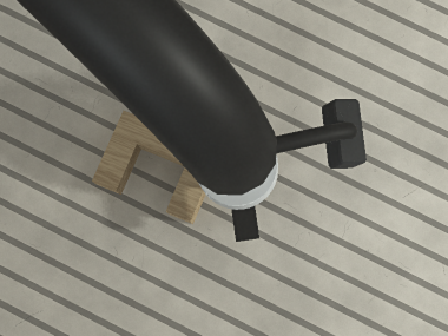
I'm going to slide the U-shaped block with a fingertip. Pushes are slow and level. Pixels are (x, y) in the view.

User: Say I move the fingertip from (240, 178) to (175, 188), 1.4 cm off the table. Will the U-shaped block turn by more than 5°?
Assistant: Yes.

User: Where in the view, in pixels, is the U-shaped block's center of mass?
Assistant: (161, 161)

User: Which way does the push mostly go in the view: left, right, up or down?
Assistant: left
